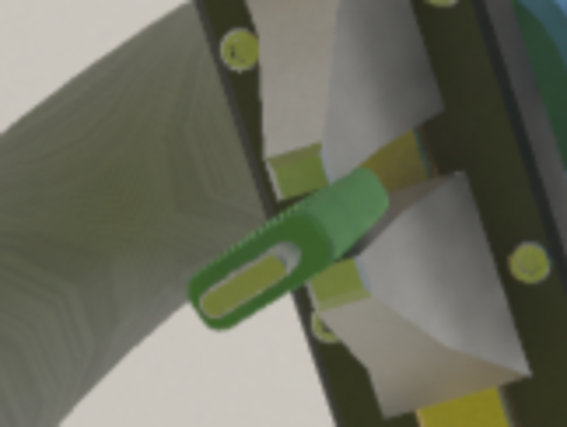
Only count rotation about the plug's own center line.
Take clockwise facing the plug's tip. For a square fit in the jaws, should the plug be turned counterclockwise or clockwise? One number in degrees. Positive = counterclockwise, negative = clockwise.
-14.7
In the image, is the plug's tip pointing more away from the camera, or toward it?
toward
